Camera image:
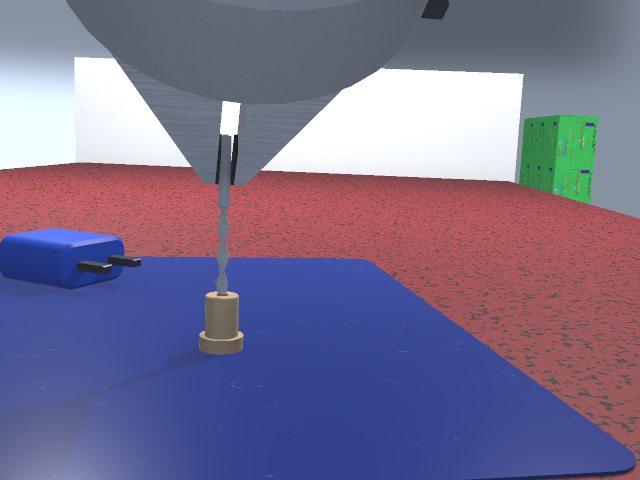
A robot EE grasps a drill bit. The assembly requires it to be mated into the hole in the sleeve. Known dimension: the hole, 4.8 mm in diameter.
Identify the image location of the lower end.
(221, 293)

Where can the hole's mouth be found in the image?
(222, 294)

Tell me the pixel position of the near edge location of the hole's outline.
(222, 296)

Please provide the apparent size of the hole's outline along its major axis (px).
13

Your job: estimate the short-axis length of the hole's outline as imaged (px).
3

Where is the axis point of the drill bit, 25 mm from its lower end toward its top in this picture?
(223, 226)

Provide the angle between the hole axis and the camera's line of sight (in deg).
76.7

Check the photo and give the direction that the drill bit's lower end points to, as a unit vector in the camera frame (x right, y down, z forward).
[-0.04, 0.99, 0.11]

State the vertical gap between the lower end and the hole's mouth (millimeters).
2

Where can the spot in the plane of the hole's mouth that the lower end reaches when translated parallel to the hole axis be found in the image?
(221, 297)

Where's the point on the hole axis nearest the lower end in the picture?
(222, 290)

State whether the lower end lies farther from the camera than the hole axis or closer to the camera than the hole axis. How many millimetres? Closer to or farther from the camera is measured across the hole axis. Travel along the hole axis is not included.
5 mm closer

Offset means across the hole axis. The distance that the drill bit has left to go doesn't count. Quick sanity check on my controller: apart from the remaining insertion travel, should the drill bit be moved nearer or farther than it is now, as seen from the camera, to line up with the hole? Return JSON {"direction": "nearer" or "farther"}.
{"direction": "farther"}
